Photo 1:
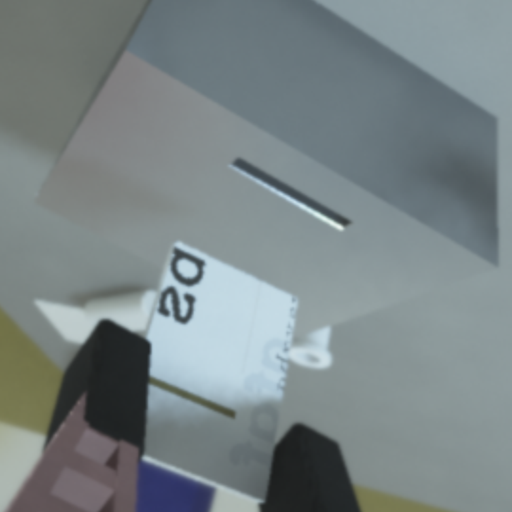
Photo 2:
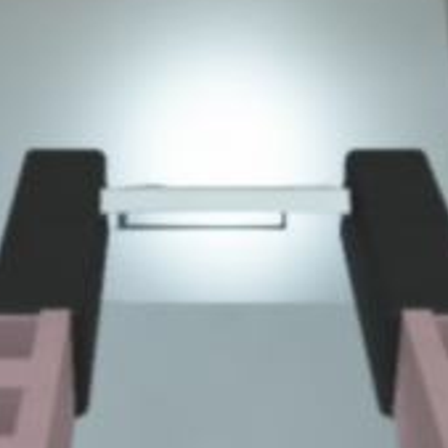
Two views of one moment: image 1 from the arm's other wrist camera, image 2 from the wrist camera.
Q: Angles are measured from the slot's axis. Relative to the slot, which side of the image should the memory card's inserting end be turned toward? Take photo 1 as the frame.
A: Right
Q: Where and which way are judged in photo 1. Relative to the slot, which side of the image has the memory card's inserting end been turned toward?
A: Left
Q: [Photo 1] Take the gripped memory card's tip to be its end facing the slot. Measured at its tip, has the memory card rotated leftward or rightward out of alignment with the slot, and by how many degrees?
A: Leftward, 2°
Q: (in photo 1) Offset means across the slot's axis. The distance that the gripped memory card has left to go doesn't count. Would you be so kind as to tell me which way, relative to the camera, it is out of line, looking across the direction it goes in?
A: Away from the camera
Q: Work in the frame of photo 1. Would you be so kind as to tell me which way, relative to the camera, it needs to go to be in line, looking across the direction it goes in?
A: Toward the camera
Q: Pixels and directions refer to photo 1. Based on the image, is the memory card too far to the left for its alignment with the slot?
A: Yes
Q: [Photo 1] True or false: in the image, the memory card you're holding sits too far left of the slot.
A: True
